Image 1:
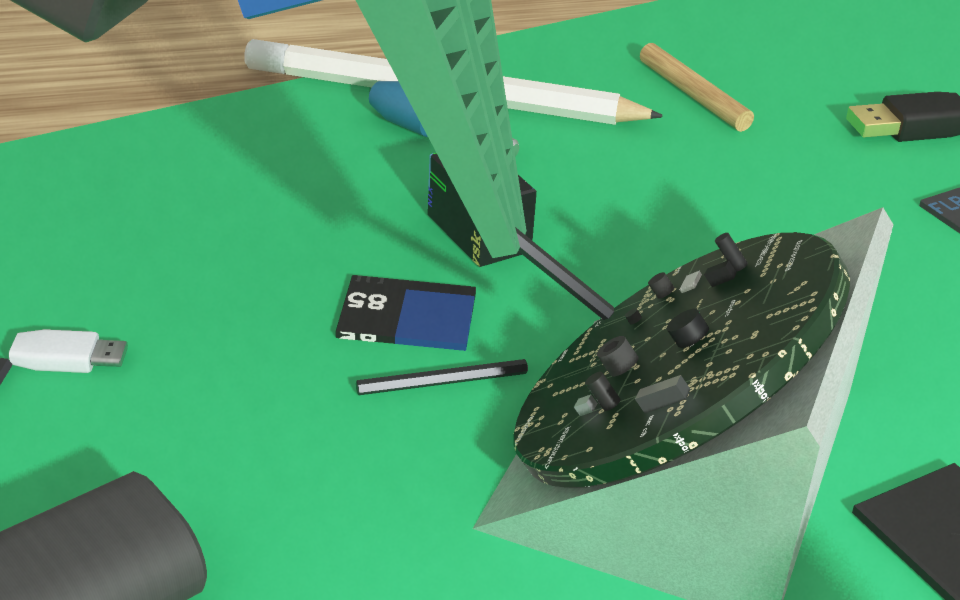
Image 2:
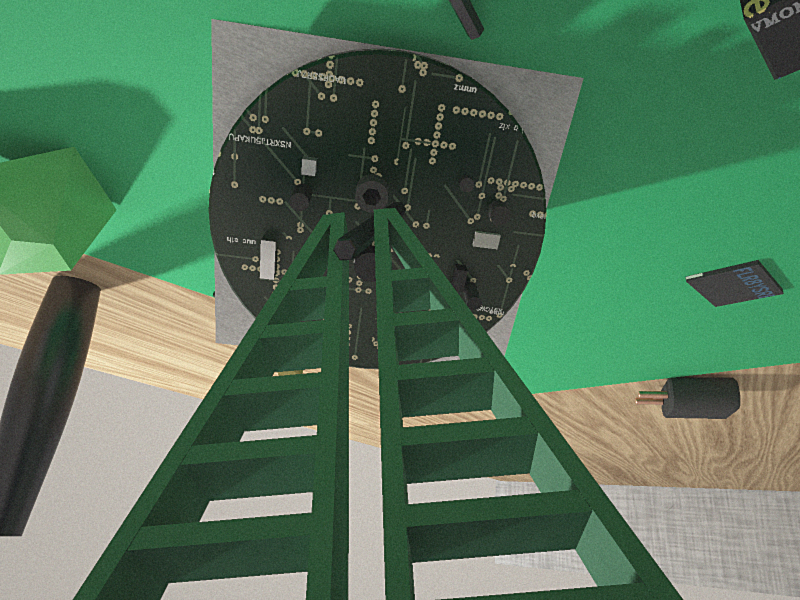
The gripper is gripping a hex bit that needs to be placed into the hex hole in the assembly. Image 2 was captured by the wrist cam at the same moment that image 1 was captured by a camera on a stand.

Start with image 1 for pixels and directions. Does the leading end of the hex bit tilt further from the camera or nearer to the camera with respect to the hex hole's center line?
further
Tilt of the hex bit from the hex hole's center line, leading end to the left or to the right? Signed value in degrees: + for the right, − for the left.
15
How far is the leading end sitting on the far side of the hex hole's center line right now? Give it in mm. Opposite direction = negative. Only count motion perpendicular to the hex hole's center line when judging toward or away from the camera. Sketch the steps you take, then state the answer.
Image 1: leading end at (609, 314), hex hole at (610, 346)
Image 2: leading end at (398, 209), hex hole at (371, 197)
Let g be the gap along the axis, d the offset away from image 1's camera, and s the offset to the right in image 1
s ≈ 3.6 mm
In image 1 it looks 6.0 mm out along the axis: 0.94 g + 0.35 d = 6.0
In image 2 it looks 5.8 mm across the axis (right is positive): 0.86 d + 0.5 s = 5.8
Solving: g = 4.7 mm, d = 4.7 mm
=> 4.7
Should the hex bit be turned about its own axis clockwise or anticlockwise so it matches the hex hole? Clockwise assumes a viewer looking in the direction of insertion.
clockwise
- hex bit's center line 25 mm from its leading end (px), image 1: (524, 245)
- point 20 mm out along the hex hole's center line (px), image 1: (560, 272)
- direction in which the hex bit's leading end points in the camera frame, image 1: [0.74, 0.58, 0.35]
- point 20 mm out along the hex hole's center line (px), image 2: (370, 230)
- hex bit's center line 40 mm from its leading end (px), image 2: (346, 248)
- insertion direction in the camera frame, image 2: [-0.03, -0.48, 0.88]
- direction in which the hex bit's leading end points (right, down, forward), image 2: [0.19, -0.30, 0.94]
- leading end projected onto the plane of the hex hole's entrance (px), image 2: (397, 202)
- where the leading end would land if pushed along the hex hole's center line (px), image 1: (620, 330)
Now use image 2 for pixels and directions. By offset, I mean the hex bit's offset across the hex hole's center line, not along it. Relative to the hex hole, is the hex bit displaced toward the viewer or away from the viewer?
Away from the viewer
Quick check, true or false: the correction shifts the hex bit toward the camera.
True
